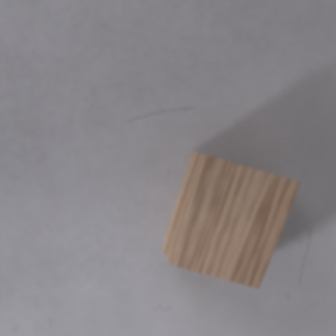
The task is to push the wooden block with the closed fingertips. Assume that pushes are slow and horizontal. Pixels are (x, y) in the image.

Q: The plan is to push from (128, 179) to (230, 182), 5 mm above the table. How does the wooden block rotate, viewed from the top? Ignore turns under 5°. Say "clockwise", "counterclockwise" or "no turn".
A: clockwise
